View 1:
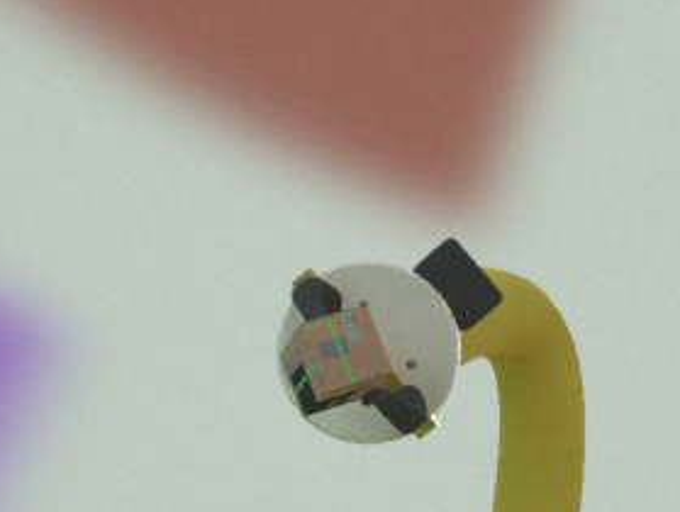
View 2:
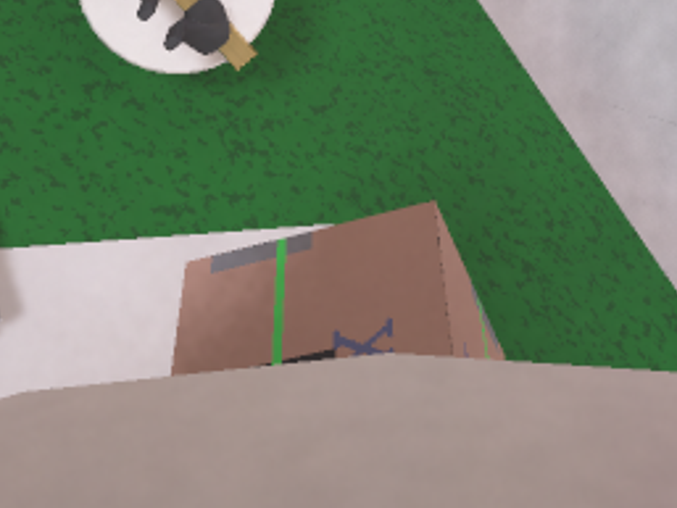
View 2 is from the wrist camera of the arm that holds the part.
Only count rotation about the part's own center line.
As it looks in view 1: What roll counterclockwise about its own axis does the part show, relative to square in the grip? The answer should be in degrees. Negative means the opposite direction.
-19

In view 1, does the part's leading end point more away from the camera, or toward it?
Toward

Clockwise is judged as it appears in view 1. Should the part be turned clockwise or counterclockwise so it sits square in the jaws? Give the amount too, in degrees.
19° counterclockwise
